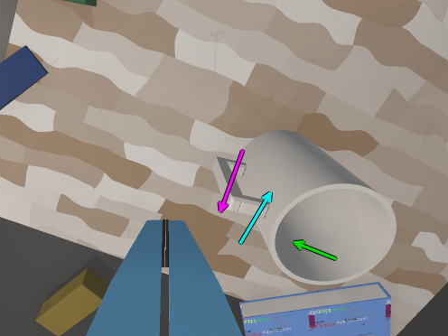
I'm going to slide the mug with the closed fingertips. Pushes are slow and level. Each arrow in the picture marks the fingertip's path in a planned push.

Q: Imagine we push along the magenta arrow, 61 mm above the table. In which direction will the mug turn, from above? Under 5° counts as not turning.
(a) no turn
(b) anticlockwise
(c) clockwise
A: b
